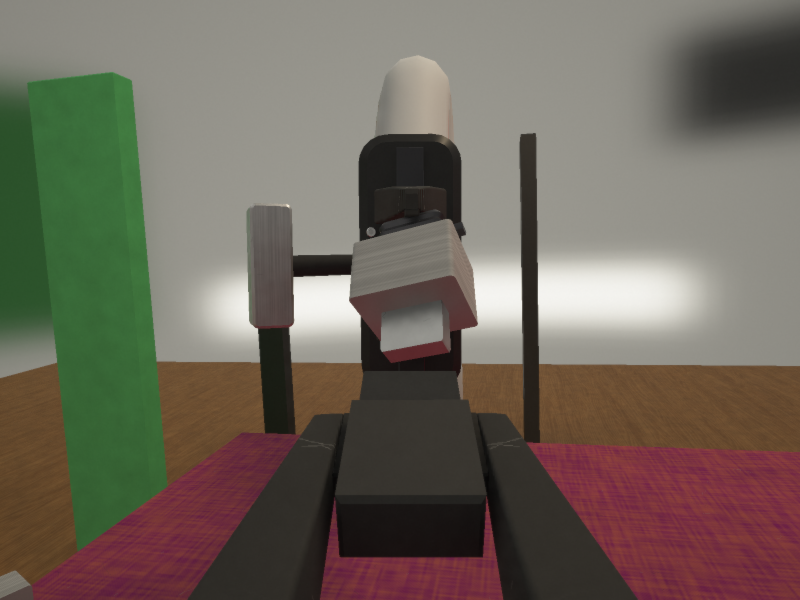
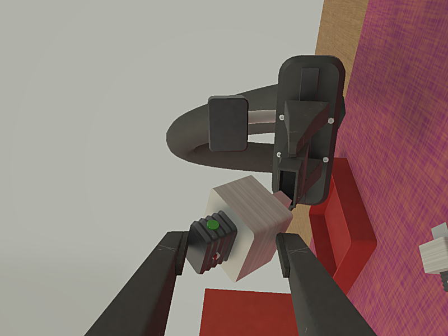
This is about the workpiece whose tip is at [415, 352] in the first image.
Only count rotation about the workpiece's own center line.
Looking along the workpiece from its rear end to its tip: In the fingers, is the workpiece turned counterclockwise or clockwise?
clockwise

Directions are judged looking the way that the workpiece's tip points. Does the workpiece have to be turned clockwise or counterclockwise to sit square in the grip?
counterclockwise

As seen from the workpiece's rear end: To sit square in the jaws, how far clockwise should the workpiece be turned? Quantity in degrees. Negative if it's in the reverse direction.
-20

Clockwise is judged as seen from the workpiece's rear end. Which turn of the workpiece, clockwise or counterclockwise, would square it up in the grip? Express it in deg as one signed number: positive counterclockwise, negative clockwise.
20
